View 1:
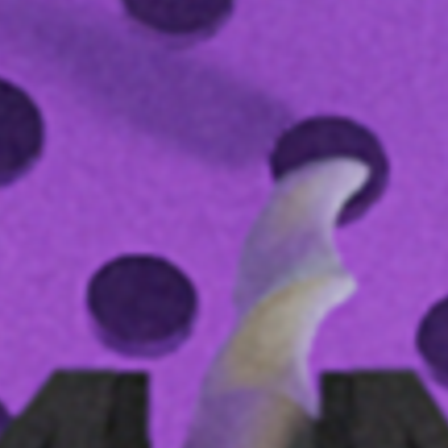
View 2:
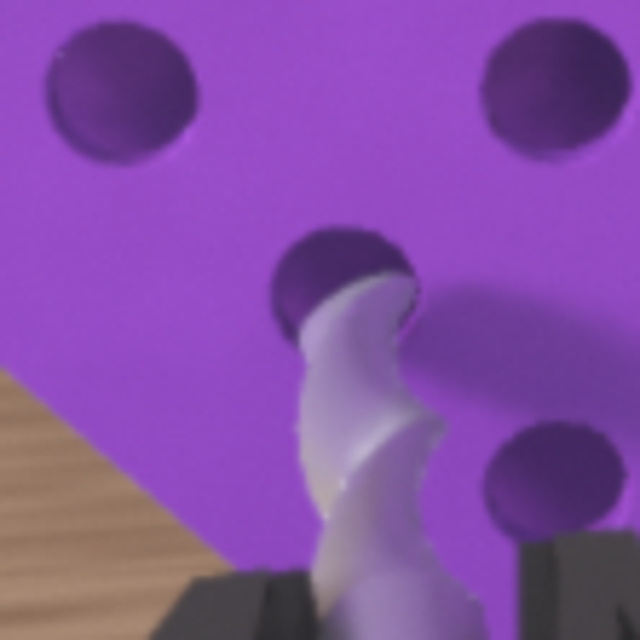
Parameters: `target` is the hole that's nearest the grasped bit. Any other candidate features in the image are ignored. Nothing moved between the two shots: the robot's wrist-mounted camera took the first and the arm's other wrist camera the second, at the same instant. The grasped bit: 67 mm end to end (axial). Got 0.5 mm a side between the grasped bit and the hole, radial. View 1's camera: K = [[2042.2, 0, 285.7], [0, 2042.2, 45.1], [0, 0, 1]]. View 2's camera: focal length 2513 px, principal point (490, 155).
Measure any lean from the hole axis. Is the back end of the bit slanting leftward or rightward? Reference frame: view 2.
It slants rightward.

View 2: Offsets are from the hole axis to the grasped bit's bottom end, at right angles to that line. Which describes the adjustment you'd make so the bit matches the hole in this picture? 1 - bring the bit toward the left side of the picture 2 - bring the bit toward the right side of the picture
1

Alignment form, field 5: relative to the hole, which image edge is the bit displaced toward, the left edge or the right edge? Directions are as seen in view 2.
Right edge
